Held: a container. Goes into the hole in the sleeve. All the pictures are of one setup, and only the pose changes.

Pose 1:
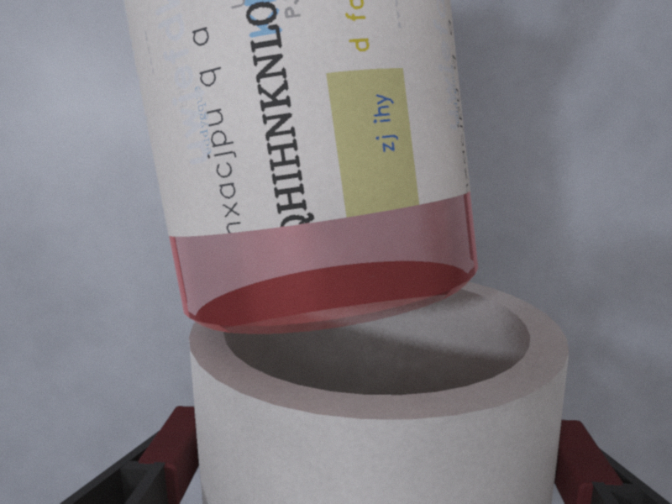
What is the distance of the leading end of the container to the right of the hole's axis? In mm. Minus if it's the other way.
-9.2
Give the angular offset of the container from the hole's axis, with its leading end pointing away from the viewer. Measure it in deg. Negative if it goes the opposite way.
-5
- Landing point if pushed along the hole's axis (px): [331, 321]
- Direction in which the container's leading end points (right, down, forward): [0.14, 0.98, 0.14]

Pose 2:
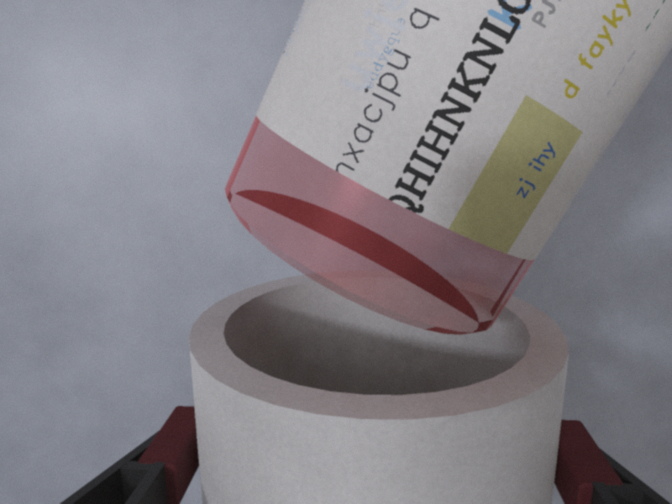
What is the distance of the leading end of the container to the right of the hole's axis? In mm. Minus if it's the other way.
-3.5
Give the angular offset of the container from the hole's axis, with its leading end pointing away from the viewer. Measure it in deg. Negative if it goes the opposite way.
+2
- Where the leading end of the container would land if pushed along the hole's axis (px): [357, 319]
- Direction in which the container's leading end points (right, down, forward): [-0.44, 0.86, 0.27]

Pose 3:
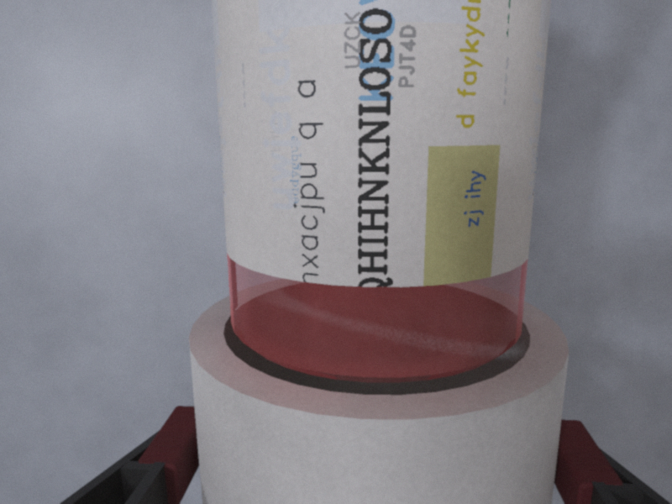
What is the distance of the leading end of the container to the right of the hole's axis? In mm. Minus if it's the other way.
0.0
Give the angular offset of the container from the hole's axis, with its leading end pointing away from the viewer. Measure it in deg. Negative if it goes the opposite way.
0
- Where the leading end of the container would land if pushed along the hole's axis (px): [373, 319]
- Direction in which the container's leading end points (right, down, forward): [0.01, 0.97, 0.24]

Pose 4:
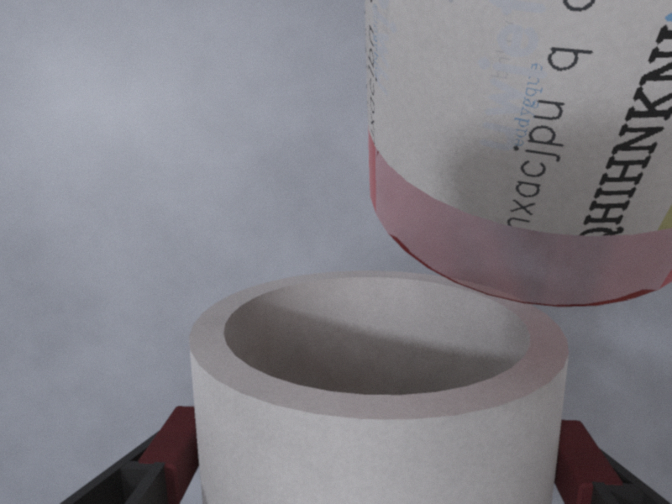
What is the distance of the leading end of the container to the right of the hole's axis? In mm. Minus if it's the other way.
+29.7
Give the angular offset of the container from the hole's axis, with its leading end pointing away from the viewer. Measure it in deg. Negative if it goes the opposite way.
+32
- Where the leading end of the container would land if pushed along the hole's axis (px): [513, 326]
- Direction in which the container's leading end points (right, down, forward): [0.07, 0.69, 0.72]

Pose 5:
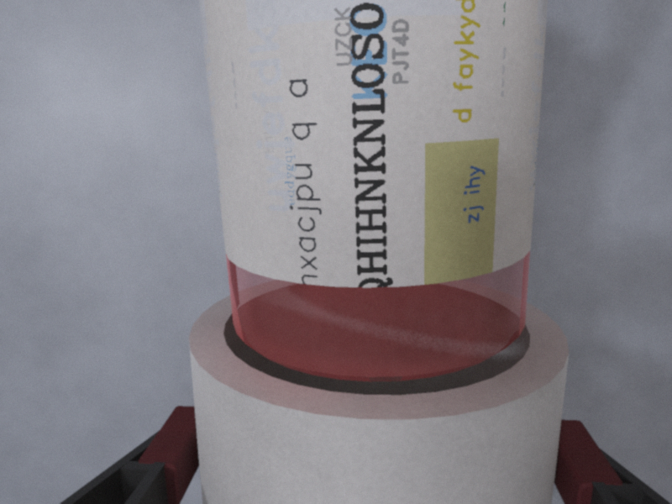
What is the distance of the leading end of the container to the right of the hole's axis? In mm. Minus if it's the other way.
+0.5
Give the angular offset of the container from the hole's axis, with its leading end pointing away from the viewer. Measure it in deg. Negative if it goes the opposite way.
+2
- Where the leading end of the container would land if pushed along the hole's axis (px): [375, 319]
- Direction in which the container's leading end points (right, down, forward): [0.04, 0.96, 0.27]

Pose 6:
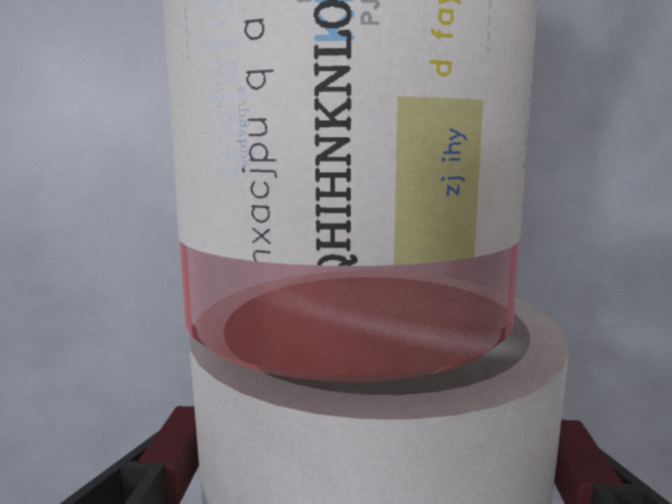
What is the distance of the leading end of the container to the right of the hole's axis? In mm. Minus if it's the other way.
-5.4
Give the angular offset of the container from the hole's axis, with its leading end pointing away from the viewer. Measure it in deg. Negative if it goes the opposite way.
-2
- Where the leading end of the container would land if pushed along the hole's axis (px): [347, 340]
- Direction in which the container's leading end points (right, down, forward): [0.00, 0.98, 0.20]

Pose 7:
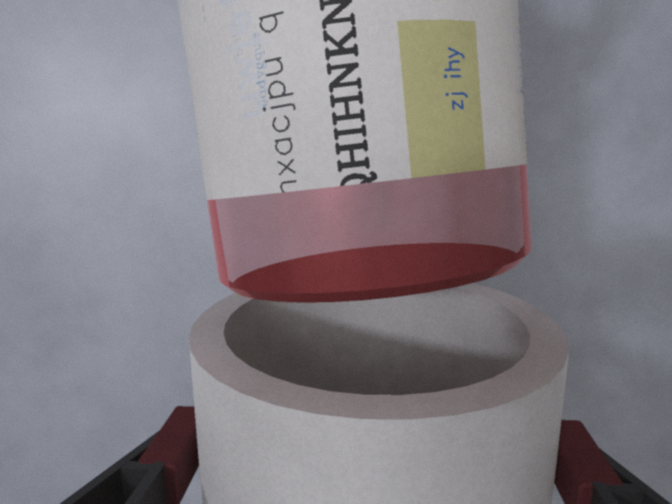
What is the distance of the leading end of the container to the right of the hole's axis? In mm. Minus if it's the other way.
-0.4
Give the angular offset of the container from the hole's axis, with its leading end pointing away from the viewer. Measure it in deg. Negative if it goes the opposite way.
-5
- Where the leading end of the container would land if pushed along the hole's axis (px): [371, 327]
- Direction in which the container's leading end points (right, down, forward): [0.11, 0.98, 0.14]

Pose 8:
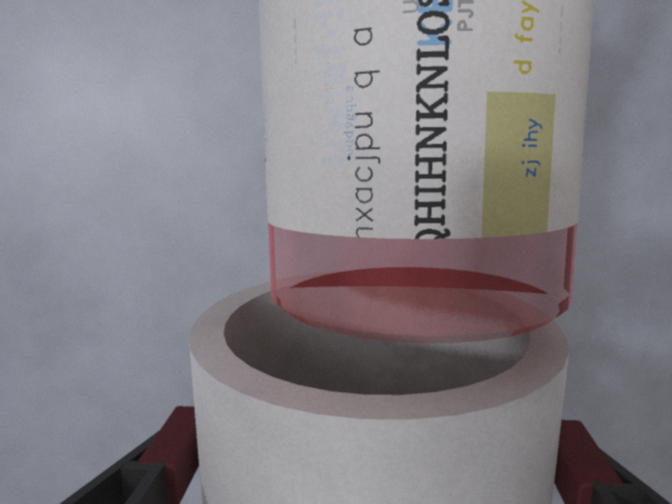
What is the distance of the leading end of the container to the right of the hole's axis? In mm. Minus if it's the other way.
+8.7
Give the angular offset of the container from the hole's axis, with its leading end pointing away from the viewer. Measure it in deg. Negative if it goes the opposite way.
-3
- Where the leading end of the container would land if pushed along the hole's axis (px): [413, 320]
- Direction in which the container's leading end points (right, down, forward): [0.02, 0.98, 0.18]
